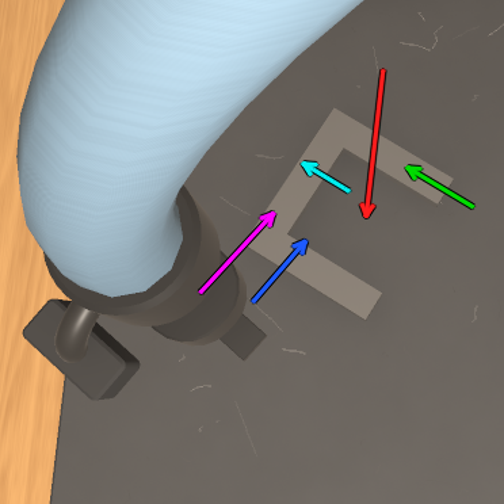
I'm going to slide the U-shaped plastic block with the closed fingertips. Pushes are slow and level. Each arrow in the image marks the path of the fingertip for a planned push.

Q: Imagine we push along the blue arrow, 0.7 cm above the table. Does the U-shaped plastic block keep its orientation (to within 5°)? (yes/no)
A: yes
